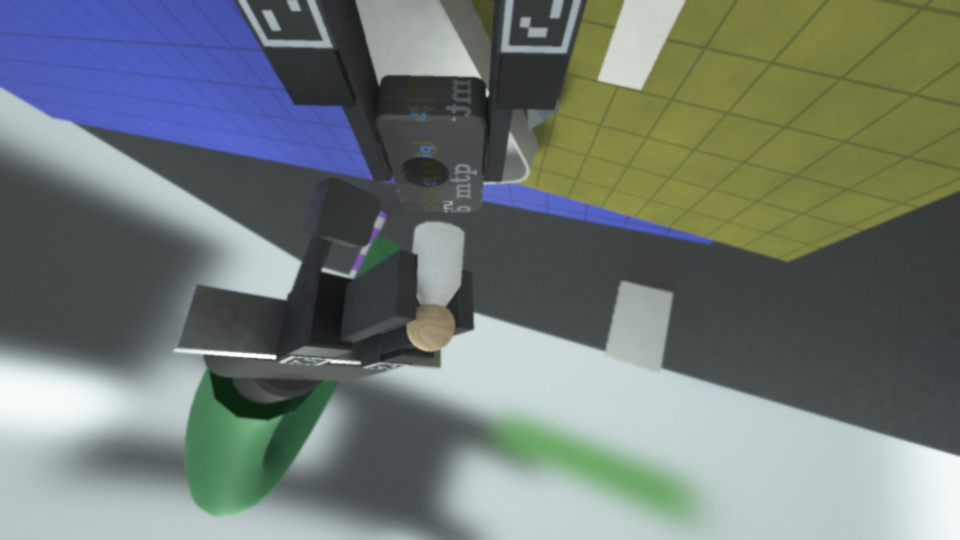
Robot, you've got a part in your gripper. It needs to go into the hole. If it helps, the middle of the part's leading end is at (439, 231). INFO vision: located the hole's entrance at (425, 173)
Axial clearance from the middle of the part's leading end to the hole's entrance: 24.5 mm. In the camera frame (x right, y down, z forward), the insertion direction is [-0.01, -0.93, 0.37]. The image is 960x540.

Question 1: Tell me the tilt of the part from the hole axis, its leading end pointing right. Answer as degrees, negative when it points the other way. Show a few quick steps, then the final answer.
Leading end at (439, 231)
30 mm back along its center line: (431, 318)
If it were straight, that would be at (436, 316)
The difference has a component of 4.5 px left
At about 3.18 px/mm, that's 4.5 / 3.18 = 1.4 mm
Its tail end leans asin(1.4 / 30) = 3° that way, so its leading end points right
Final answer: 3

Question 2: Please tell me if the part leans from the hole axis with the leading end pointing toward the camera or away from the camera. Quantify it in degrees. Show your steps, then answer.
If it were straight, the part would be seen about 62° from end-on
It's seen about 67° from end-on
Its tail end leans 67 - 62 = 5° away from the camera, so its leading end points toward the camera
Final answer: toward, 5°
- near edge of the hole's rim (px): (425, 157)
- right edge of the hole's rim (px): (449, 175)
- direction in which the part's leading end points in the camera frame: [0.05, -0.95, 0.30]
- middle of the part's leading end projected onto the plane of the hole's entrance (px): (442, 173)
